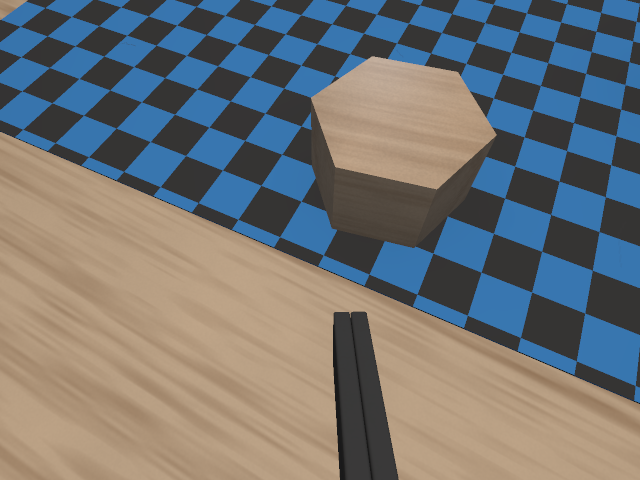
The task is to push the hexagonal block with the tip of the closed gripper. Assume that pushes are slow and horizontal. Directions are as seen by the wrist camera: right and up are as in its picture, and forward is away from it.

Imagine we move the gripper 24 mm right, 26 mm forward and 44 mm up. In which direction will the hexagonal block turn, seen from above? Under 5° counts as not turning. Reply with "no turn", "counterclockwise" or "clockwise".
counterclockwise

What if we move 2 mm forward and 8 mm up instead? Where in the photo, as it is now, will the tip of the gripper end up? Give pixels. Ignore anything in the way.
(348, 307)

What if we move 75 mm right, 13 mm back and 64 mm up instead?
(631, 107)

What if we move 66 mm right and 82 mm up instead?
(568, 61)
